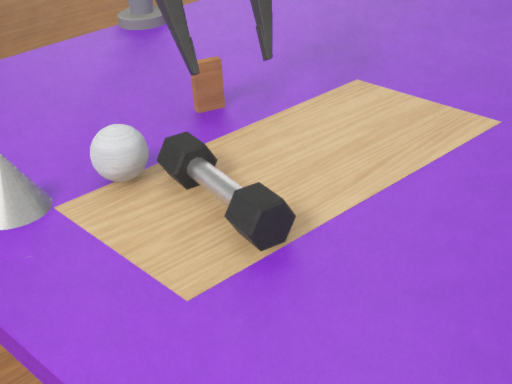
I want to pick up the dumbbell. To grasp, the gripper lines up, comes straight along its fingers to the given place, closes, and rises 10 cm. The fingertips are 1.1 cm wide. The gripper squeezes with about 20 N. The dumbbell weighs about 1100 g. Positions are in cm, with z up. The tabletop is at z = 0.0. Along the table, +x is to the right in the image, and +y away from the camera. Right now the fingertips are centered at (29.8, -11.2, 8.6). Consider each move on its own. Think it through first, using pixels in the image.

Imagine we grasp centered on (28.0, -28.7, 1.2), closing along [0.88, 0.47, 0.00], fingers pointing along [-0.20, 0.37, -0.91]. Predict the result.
Open fingertips: (176, 209) and (252, 186)
Their height above the table: 1.2 cm
Way in: clear.
The fingers overlap it by 2.7 cm from their tips.
Width at the pads: 2.4 cm
Once gripped, the pads press on it head-on.
Weight: about 1100 g
Center of mass: (220, 186)
The pads can hold that.
Answer: It's held firmly, and lifts cleanly.

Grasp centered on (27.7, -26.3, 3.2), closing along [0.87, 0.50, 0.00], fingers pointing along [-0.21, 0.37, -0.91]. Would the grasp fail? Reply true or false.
Open fingertips: (173, 180) and (247, 157)
Their height above the table: 3.2 cm
Way in: clear.
The fingers overlap it by 0.5 cm from their tips.
They meet a corner or a slope.
That's too steep for friction to hold.
Answer: true

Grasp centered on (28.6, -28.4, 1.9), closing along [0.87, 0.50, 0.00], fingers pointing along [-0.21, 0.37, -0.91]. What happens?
Open fingertips: (182, 201) and (256, 177)
Their height above the table: 1.9 cm
Way in: clear.
The fingers overlap it by 2.0 cm from their tips.
Width at the pads: 2.4 cm
Once gripped, the pads press on it head-on.
Weight: about 1100 g
Center of mass: (220, 186)
The pads can hold that.
Answer: It's held firmly, and lifts cleanly.

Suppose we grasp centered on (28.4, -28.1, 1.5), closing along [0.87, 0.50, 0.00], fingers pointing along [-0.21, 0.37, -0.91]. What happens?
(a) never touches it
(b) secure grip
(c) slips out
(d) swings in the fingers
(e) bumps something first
Open fingertips: (181, 204) and (255, 180)
Their height above the table: 1.5 cm
Way in: clear.
The fingers overlap it by 2.5 cm from their tips.
Width at the pads: 2.4 cm
Once gripped, the pads press on it head-on.
Weight: about 1100 g
Center of mass: (220, 186)
The pads can hold that.
Answer: b

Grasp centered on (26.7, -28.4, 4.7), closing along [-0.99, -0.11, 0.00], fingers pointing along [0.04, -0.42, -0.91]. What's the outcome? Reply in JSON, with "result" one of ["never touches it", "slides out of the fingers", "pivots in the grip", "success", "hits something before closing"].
Open fingertips: (156, 170) and (241, 161)
Their height above the table: 4.7 cm
Way in: clear.
Between the pads: nothing. They close 1.1 cm short of it.
Answer: {"result": "never touches it"}

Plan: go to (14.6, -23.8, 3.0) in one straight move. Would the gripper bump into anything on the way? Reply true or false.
Path of the gripper's tip: (232, 66) to (88, 166)
Height above the table: 8.6 cm to 3.0 cm
After 10.4 cm, a finger hits the ball at (120, 124).
Answer: true
